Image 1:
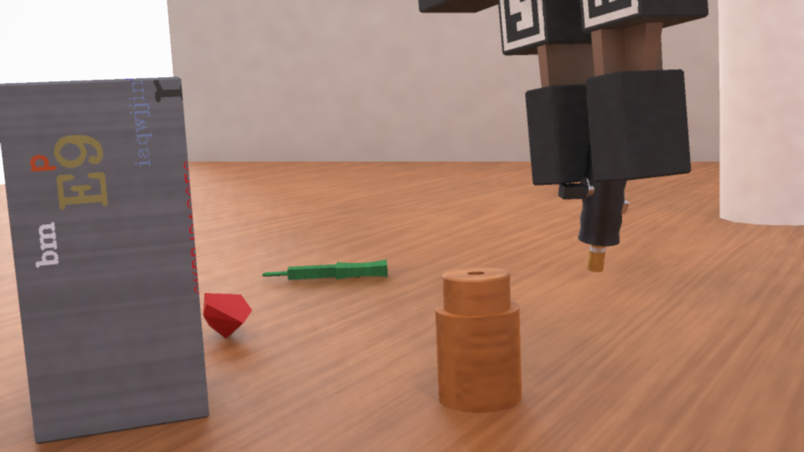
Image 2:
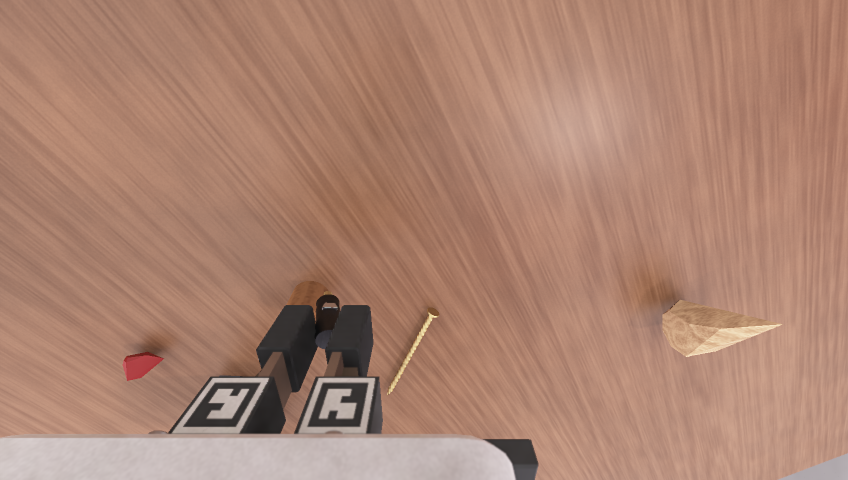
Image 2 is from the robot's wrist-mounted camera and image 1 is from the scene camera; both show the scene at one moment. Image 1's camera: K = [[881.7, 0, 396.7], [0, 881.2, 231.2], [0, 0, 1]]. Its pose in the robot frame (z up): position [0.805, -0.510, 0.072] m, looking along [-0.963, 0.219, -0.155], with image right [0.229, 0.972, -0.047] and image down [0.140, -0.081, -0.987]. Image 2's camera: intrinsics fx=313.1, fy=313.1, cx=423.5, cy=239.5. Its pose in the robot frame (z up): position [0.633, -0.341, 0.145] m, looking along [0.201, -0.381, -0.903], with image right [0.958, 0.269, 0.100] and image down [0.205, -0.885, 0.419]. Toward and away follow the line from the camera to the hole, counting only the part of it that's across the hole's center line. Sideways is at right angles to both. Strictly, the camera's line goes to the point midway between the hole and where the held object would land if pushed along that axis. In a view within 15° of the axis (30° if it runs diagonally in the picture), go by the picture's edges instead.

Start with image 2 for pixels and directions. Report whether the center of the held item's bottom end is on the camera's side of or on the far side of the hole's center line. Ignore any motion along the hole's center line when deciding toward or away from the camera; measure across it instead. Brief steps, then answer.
Image 2: tip at (327, 294), hole at (296, 334)
Image 1: tip at (595, 269), hole at (475, 273)
Let g be the gap along the axis, d the offset away from image 2's camera, and s the offset to the right in image 2
s ≈ 6.8 mm
In image 2 it looks -18.8 mm out along the axis: 0.69 g + 0.73 d - 0.02 s = -18.8
In image 1 it looks 0.0 mm out along the axis: 0.98 g - 0.04 d - 0.2 s = 0.0
Solving: g = 0.3 mm, d = -25.9 mm
So: camera's side
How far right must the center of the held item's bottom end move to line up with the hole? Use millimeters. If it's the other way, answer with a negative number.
-6.8
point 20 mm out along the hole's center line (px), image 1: (472, 186)
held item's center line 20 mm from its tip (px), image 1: (605, 183)
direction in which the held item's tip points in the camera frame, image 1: [-0.04, 0.95, 0.30]
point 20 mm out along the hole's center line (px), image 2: (283, 369)
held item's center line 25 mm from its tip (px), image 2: (328, 333)
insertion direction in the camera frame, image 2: [-0.10, -0.42, 0.90]
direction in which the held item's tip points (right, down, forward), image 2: [-0.27, -0.41, 0.87]
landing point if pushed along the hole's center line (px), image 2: (328, 293)
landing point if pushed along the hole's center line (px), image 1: (595, 271)
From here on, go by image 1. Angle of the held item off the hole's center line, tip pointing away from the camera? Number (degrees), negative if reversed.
8
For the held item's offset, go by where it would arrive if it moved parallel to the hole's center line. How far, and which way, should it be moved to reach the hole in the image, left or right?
26.8 mm left
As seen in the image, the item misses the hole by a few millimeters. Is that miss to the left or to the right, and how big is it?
To the right, 26.8 mm
